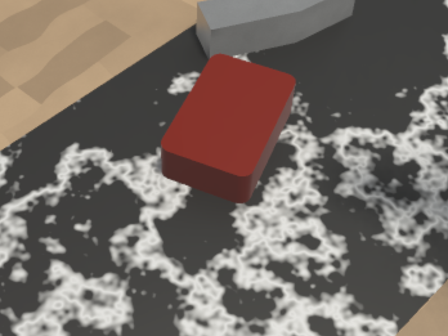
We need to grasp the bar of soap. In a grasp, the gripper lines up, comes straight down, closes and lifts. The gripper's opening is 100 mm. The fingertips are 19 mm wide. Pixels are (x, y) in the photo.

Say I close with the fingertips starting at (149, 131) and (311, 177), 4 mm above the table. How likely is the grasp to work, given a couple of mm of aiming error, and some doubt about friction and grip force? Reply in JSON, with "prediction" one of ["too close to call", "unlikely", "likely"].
{"prediction": "likely"}
